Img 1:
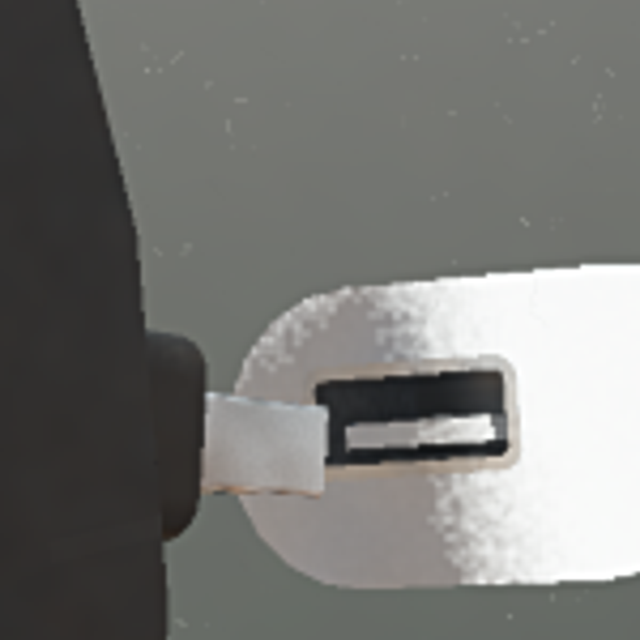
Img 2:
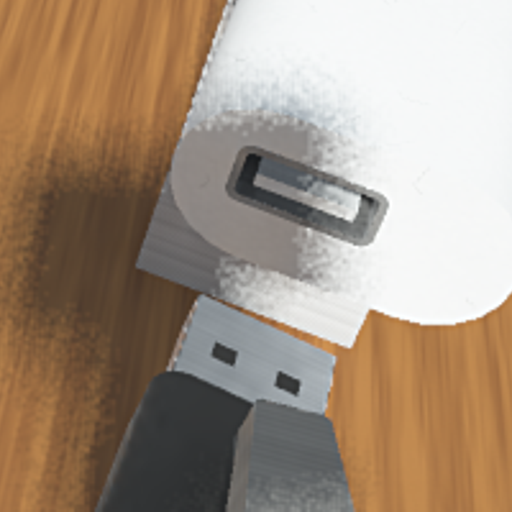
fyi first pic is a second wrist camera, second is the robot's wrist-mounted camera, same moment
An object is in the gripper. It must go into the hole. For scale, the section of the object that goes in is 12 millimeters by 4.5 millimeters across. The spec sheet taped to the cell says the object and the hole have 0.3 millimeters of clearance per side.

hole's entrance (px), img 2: (306, 196)
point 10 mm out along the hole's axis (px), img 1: (319, 428)
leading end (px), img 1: (228, 449)
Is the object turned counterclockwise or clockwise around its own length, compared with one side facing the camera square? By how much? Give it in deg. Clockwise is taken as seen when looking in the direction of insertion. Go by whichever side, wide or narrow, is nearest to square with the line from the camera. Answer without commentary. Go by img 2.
9 degrees clockwise
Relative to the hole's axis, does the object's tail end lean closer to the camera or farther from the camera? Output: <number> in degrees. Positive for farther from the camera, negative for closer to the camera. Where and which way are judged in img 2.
-7
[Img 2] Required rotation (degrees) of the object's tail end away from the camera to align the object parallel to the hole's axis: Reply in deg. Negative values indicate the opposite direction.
7
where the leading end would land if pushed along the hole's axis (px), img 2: (299, 199)
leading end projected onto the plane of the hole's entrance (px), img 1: (403, 429)
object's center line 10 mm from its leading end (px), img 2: (234, 427)
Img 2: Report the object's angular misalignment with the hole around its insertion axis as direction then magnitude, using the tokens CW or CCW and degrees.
CW 4
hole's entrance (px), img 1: (410, 418)
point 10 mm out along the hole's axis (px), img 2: (285, 271)
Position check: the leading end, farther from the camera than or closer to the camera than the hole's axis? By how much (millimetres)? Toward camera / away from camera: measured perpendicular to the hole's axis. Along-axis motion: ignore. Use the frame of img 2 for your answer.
0.6 mm farther
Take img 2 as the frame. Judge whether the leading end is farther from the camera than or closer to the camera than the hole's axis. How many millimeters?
0.6 mm farther
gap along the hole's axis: 18.2 mm
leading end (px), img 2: (258, 343)
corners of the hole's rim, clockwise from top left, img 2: (248, 150), (381, 200), (363, 241), (232, 191)
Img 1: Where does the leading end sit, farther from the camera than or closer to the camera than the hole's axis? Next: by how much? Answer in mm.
0.5 mm farther
